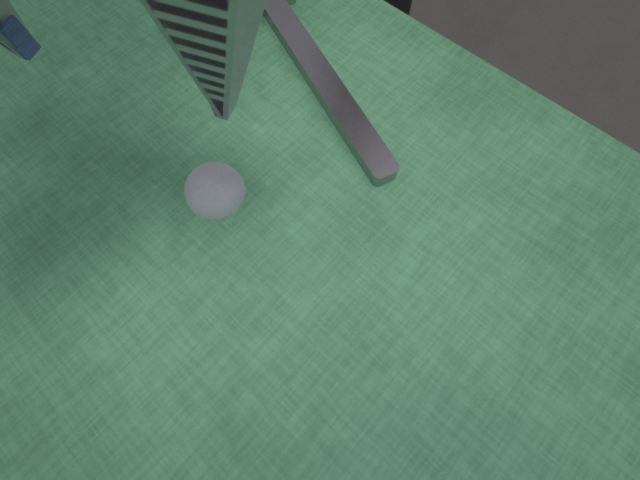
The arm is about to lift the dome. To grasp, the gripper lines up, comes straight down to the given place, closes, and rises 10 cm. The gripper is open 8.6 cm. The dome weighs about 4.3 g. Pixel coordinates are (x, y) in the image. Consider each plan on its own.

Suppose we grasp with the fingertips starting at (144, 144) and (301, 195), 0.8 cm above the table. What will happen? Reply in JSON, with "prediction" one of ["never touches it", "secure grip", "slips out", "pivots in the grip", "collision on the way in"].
{"prediction": "slips out"}

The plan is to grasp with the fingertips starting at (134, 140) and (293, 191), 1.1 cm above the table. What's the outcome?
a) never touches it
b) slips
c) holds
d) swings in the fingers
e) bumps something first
b

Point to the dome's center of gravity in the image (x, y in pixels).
(212, 186)
